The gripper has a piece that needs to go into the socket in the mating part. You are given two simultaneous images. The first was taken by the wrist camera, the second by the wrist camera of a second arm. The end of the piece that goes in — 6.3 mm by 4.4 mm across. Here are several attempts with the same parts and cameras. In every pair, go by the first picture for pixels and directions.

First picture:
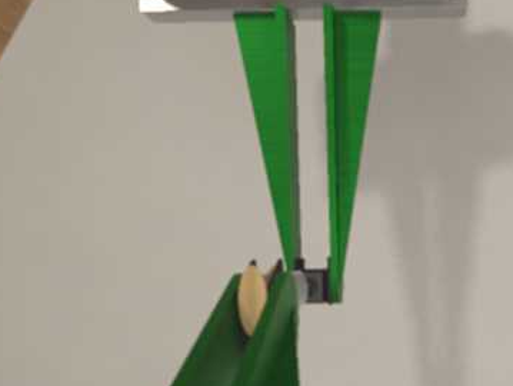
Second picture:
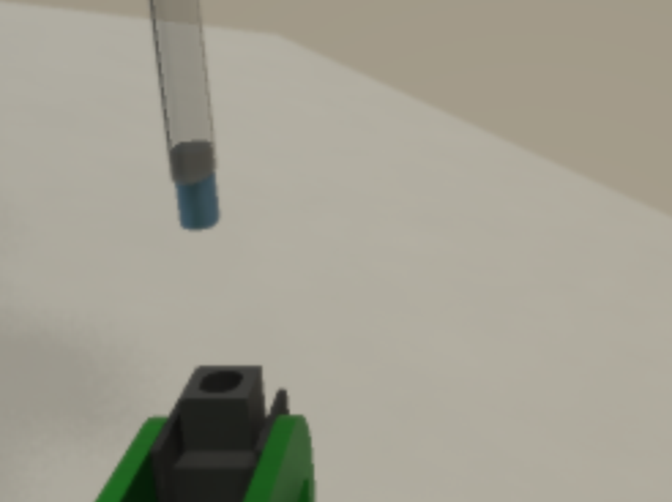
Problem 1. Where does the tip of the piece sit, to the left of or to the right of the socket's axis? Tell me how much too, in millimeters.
right, 0.3 mm
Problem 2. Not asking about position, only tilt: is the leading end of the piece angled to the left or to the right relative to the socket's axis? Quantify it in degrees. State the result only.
left, 0.1°
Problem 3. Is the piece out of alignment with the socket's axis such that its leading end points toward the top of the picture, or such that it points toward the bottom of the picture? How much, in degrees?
0.0°
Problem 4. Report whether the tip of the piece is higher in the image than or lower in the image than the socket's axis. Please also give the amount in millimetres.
higher, 0.1 mm
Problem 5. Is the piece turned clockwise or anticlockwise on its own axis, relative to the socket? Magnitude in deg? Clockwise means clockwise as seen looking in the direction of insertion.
0.0°

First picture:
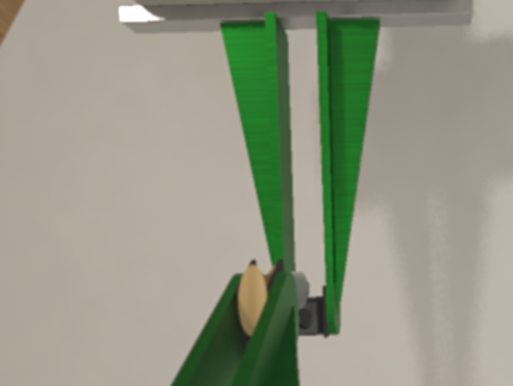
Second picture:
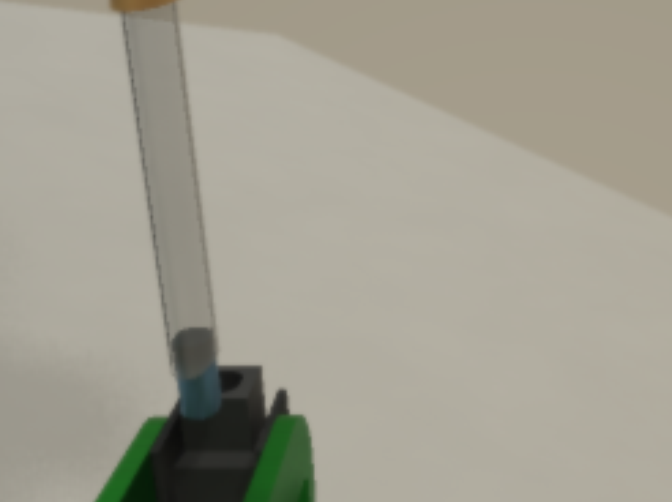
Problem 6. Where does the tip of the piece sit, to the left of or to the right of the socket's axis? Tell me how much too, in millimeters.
left, 0.2 mm
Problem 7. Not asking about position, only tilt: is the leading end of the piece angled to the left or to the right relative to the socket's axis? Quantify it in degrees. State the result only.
left, 0.6°
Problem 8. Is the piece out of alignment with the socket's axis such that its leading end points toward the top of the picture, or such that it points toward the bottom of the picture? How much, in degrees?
0.0°
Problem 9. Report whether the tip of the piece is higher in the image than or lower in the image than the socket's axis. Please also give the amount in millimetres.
higher, 10.3 mm
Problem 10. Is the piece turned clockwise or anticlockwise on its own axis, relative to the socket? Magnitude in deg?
clockwise, 2.1°

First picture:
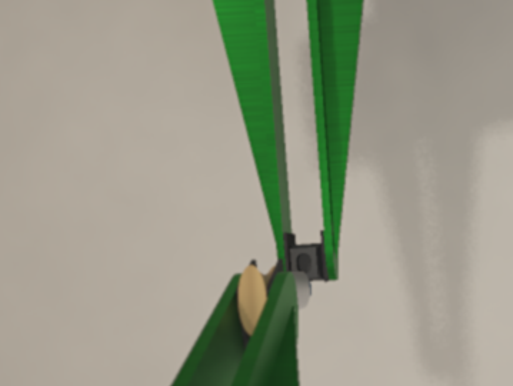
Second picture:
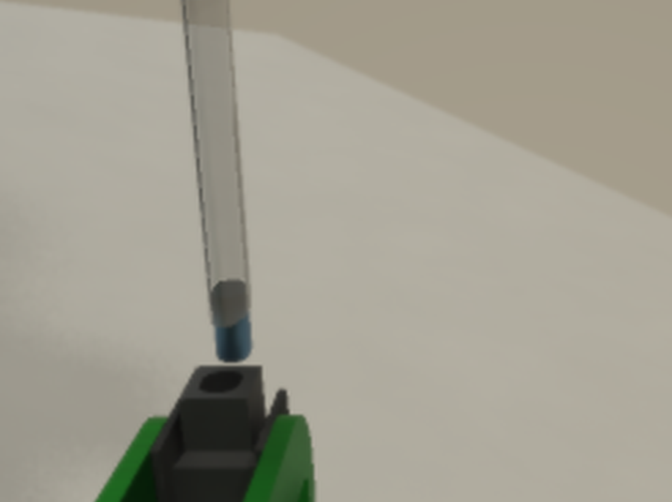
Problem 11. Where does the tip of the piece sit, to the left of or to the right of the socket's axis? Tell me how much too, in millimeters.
right, 0.5 mm
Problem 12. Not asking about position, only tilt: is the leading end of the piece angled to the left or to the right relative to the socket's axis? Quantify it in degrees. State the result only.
right, 1.8°
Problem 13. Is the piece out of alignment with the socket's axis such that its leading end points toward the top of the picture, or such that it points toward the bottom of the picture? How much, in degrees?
down, 1.6°
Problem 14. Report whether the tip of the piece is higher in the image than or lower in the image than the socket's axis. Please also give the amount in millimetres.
lower, 8.9 mm
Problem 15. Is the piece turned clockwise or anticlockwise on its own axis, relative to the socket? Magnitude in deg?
clockwise, 1.3°

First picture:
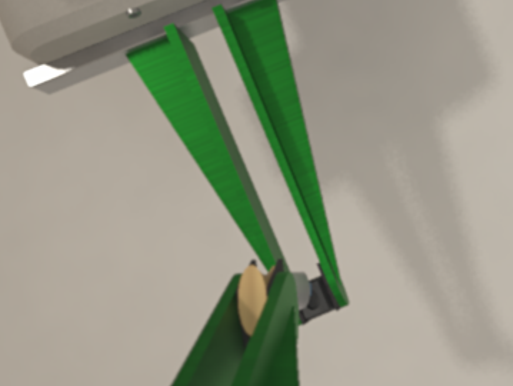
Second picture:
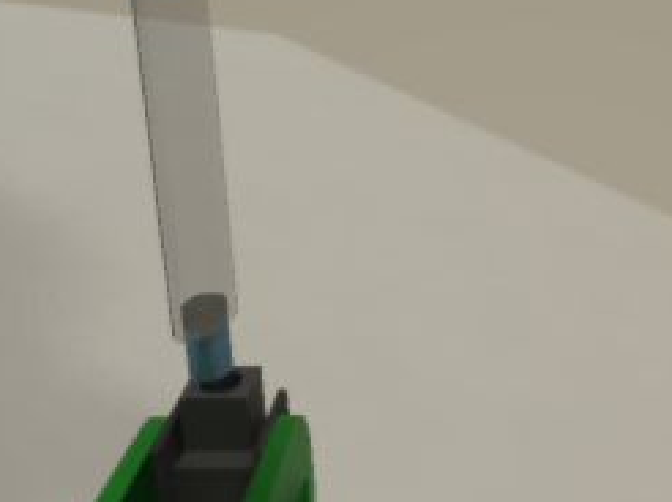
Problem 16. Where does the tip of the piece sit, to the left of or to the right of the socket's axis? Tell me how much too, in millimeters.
left, 1.7 mm
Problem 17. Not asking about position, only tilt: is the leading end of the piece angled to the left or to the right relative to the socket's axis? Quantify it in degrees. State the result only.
right, 1.2°
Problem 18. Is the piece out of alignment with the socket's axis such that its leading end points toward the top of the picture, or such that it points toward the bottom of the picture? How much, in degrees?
down, 1.2°
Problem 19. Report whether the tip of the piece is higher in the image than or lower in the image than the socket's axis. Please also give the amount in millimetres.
higher, 3.9 mm
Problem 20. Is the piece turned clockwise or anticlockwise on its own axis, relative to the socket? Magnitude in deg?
clockwise, 21.0°

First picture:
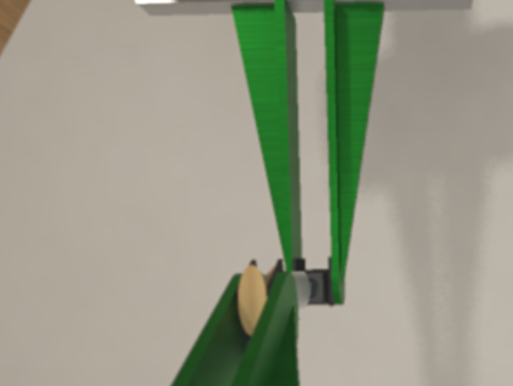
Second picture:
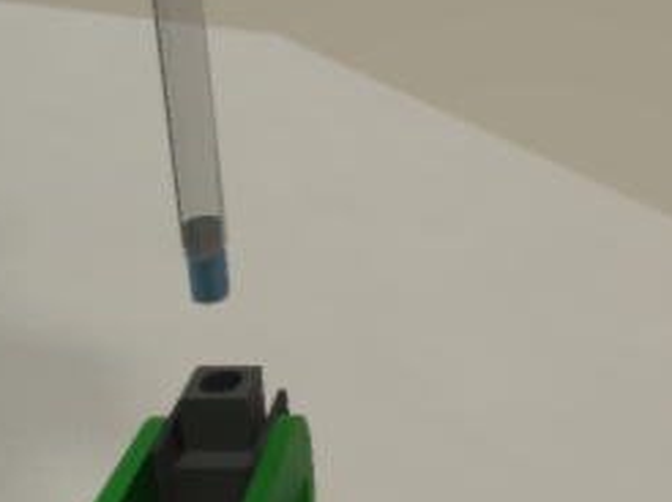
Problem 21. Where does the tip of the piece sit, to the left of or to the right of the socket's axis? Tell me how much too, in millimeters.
0.0 mm
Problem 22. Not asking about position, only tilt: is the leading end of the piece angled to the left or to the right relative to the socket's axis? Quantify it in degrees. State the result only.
0.0°
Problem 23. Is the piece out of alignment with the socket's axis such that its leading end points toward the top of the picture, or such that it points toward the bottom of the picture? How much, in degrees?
0.0°
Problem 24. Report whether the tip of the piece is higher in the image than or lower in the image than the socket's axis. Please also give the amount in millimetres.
0.0 mm
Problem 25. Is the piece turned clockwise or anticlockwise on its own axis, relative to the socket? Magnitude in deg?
0.0°

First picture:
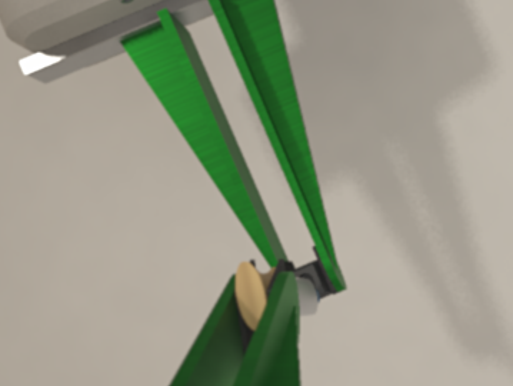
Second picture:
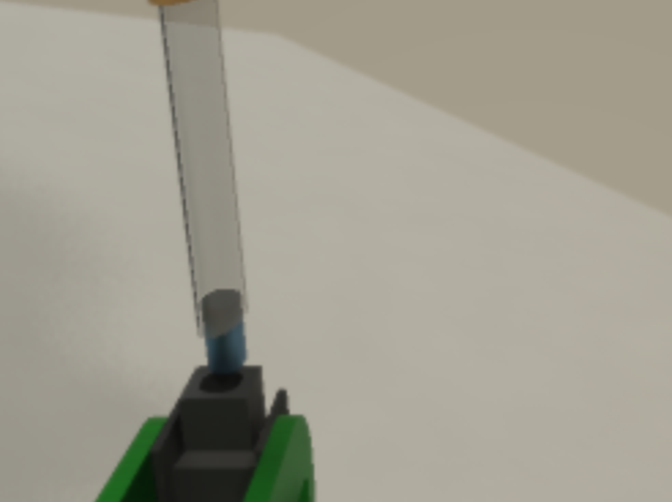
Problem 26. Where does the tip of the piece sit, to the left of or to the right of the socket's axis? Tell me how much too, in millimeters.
right, 2.2 mm
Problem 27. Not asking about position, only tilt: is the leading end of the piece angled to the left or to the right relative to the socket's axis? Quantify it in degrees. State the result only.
right, 2.2°
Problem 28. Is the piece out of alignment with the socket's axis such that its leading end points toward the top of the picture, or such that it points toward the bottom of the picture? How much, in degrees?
down, 2.8°
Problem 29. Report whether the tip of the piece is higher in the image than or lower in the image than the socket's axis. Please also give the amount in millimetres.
lower, 4.8 mm
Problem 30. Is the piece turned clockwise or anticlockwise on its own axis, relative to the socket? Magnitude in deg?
clockwise, 10.8°
